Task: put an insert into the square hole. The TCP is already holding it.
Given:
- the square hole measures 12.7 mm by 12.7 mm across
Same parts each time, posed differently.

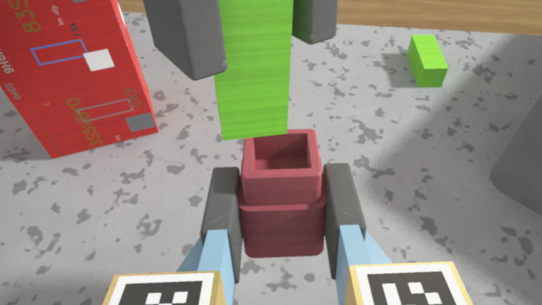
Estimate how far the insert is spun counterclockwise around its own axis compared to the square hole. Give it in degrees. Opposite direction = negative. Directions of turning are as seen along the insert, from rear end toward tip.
11
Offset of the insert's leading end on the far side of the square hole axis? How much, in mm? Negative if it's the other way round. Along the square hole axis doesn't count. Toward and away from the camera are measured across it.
-1.6
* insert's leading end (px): x=250, y=117
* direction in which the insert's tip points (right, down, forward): [-0.04, 0.71, 0.70]

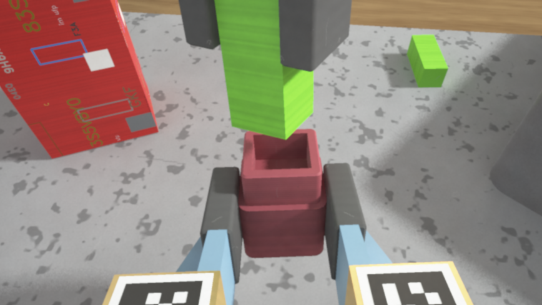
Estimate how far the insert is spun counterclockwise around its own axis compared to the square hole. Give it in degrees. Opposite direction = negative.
-30
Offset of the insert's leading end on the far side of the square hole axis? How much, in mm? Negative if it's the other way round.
-0.8
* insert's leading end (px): x=273, y=119
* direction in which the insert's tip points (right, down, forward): [0.03, 0.81, 0.59]

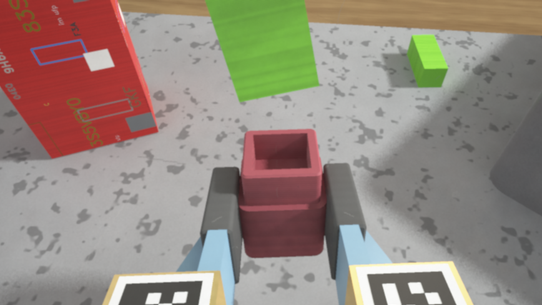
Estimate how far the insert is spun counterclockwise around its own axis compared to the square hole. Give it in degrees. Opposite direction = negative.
0
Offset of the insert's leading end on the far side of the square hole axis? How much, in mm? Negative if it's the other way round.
-10.9
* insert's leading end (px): x=278, y=74
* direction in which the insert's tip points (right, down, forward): [0.20, 0.73, 0.65]

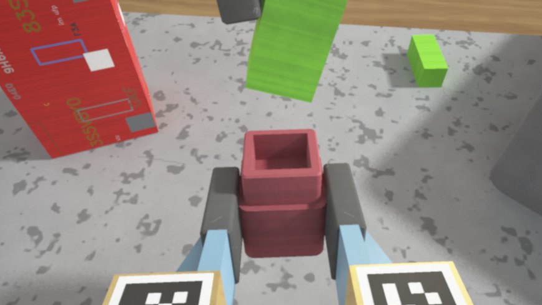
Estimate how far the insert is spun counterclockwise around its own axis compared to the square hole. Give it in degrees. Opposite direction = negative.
0
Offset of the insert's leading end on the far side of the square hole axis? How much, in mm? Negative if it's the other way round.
-0.1
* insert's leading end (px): x=278, y=79
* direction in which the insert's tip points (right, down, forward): [-0.27, 0.73, 0.63]
